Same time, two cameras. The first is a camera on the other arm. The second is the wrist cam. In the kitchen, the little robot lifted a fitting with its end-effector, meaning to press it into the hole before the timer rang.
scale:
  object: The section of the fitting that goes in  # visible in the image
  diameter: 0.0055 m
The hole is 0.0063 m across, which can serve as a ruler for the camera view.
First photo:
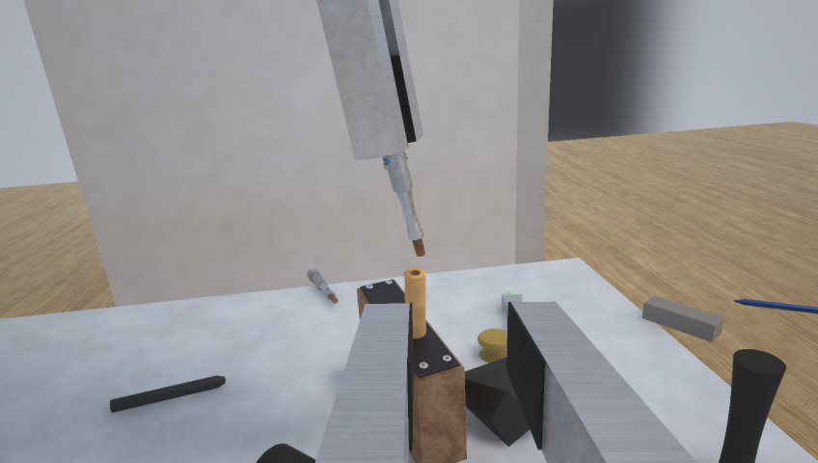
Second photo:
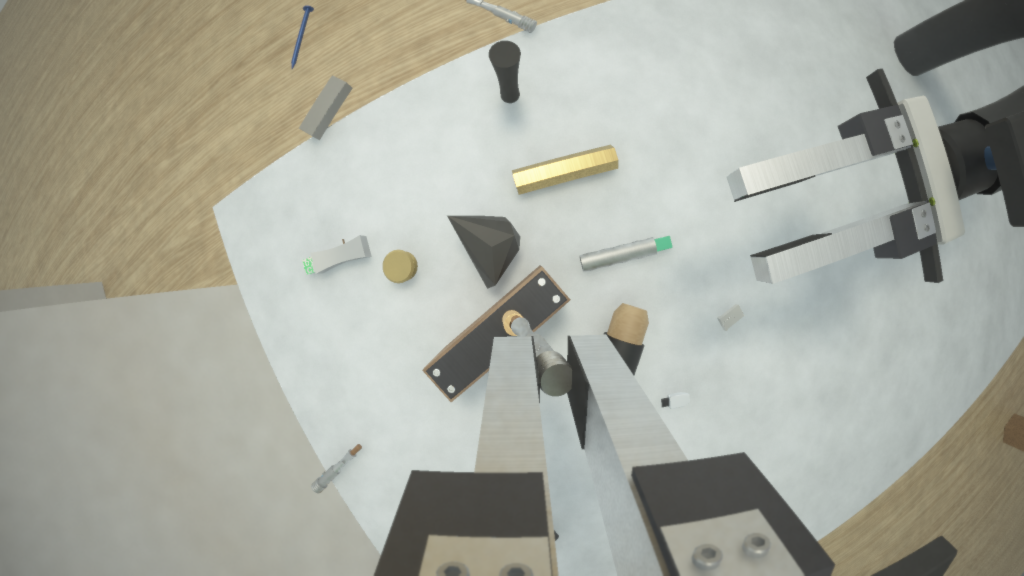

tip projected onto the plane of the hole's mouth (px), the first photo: [420, 273]
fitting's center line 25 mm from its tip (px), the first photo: [410, 215]
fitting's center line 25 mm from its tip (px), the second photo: [525, 334]
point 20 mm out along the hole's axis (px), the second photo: [517, 328]
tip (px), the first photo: [420, 254]

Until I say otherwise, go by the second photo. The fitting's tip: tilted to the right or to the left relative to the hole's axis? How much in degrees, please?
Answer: left, 7.4°
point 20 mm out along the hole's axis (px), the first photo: [414, 241]
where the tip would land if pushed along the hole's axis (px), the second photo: [514, 318]

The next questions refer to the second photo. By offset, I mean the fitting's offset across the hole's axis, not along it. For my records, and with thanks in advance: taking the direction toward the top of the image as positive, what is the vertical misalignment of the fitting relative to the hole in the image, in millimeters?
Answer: +3.5 mm

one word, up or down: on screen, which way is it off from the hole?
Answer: up
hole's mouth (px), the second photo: [515, 324]
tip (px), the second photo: [515, 320]
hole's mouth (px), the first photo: [414, 272]

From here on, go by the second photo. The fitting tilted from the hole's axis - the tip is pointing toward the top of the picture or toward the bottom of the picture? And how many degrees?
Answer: up, 10.9°

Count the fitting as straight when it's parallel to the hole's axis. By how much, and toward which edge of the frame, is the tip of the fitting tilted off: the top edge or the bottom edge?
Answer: 10.9° toward the top edge

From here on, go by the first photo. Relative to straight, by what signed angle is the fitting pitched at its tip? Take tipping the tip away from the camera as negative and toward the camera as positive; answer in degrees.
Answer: -4.0°

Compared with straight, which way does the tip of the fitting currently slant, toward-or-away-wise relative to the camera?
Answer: Away from the camera
